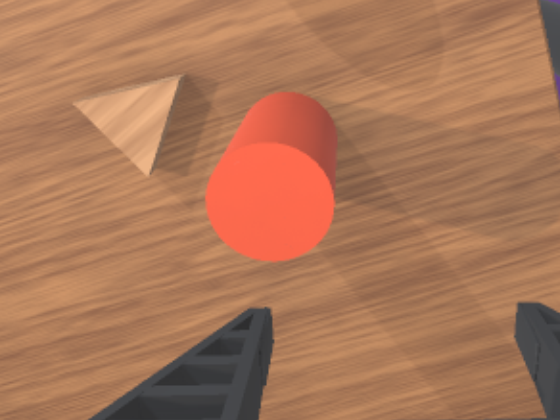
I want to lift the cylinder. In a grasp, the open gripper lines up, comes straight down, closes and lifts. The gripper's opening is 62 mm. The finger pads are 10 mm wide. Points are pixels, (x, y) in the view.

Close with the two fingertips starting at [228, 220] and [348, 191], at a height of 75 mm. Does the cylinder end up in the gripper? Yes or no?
Yes
